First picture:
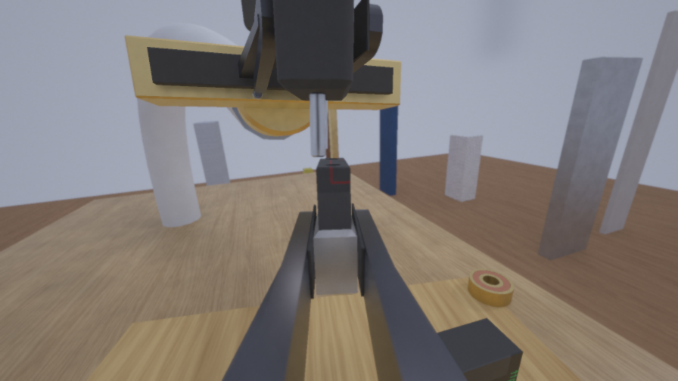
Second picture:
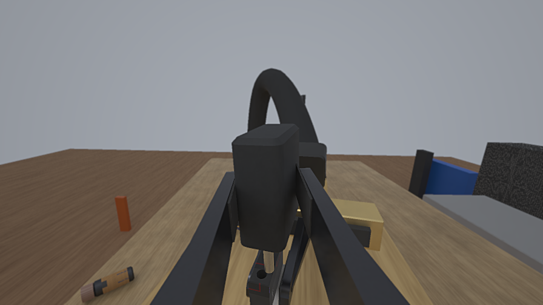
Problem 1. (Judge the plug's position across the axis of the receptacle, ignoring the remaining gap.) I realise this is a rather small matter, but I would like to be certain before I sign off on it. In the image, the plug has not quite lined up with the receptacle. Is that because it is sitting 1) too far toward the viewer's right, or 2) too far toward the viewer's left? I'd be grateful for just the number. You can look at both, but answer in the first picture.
2

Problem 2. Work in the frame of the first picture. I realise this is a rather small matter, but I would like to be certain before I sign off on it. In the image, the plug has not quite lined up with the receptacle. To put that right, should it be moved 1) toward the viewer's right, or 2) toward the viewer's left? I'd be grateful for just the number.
1

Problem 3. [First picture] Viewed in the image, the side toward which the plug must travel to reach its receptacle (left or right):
Right

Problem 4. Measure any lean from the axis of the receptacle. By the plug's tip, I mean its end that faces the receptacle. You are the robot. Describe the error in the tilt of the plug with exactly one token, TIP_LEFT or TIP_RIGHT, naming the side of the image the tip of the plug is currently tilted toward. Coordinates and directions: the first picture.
TIP_LEFT

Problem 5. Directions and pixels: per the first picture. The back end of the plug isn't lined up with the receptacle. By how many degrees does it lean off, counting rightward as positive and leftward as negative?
+2°

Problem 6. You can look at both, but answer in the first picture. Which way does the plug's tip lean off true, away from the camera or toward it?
Away

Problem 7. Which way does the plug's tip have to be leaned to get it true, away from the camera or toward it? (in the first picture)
Toward
